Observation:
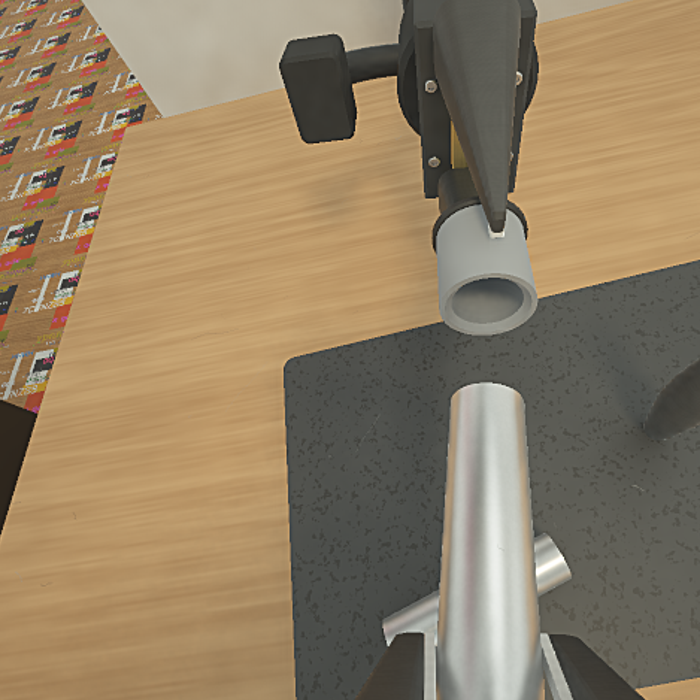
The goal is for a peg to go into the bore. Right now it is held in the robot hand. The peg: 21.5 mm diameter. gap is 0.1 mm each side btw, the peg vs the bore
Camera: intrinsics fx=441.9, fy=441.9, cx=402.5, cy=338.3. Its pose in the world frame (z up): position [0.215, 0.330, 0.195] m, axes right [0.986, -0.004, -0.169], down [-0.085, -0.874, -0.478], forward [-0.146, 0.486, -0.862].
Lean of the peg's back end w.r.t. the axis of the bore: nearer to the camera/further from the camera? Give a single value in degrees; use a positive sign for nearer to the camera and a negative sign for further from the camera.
7.3
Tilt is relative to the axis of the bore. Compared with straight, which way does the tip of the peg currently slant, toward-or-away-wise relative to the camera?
Away from the camera
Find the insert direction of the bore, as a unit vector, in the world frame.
[0.00, 0.99, -0.11]
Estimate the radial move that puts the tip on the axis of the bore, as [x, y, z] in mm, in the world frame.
[2.8, 1.7, 15.5]
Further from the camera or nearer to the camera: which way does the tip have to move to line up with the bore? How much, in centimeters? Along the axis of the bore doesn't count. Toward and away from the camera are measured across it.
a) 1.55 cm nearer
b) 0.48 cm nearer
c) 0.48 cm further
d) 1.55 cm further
a
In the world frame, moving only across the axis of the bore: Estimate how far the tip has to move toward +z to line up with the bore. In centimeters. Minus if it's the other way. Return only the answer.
1.55
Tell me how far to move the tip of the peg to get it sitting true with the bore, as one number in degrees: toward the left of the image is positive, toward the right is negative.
4.6°
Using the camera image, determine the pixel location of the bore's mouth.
(487, 307)
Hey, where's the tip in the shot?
(486, 404)
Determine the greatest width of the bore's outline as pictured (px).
74
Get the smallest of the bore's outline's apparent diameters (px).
45
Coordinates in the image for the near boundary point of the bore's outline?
(485, 283)
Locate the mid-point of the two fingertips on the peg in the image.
(485, 640)
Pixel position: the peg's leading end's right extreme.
(524, 403)
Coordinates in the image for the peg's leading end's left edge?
(451, 404)
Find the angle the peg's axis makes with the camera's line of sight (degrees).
56.5
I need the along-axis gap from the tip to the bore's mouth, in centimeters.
2.43
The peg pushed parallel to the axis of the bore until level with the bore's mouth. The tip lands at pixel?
(479, 337)
